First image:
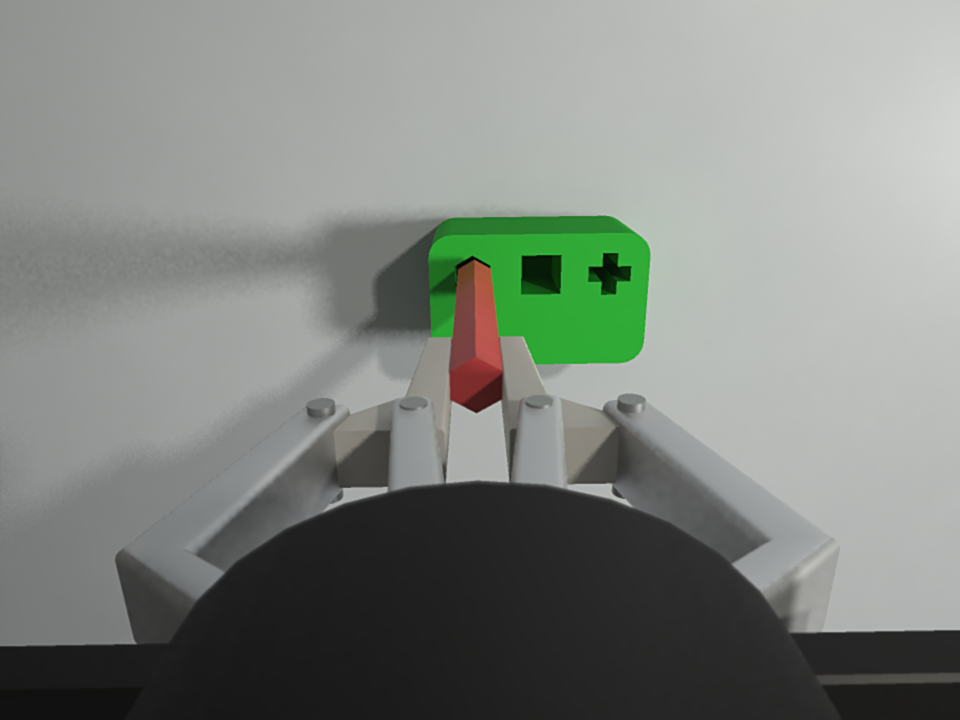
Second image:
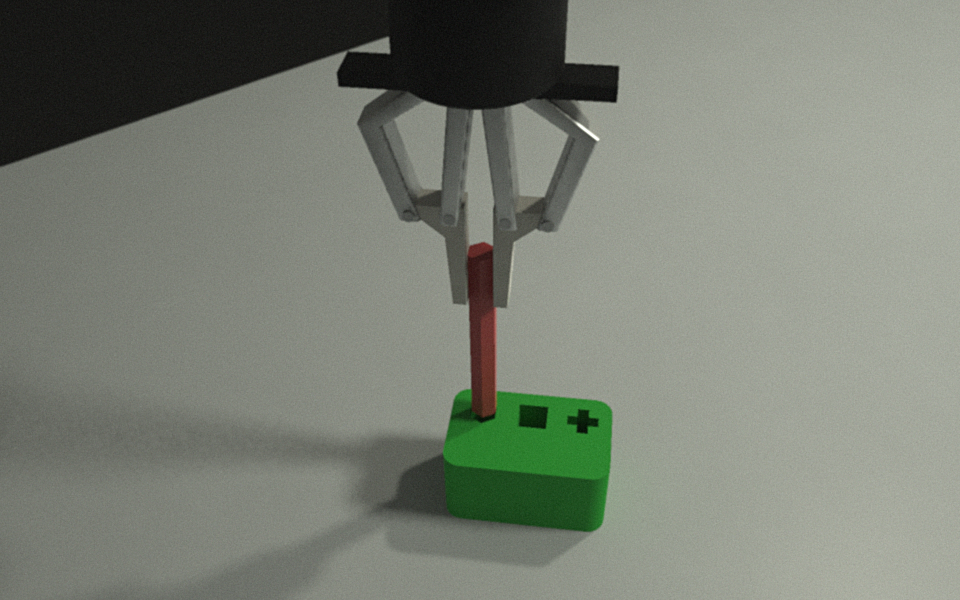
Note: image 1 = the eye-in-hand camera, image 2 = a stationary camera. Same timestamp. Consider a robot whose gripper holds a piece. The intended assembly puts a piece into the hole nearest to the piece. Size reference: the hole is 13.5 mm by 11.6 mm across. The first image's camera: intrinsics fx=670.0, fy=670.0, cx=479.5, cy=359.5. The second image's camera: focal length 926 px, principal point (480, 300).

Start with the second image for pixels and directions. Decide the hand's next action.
Move the piece 0.6 mm left. Then guide it straight in.
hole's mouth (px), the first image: (472, 275)
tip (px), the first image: (474, 278)
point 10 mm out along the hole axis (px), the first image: (472, 283)
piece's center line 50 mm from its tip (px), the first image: (475, 324)
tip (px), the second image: (484, 407)
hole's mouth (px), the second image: (483, 411)
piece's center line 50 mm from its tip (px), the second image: (483, 326)
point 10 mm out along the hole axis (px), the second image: (482, 396)
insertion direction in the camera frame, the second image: [0.01, 0.74, 0.67]
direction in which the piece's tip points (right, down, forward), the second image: [0.01, 0.74, 0.67]
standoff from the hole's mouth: 3.4 mm
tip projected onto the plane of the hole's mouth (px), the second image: (484, 412)
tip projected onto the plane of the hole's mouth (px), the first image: (474, 275)

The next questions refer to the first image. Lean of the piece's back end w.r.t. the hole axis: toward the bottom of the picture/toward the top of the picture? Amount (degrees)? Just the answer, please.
0°

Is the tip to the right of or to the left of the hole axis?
right

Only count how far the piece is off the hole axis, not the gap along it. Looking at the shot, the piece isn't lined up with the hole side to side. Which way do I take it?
Left
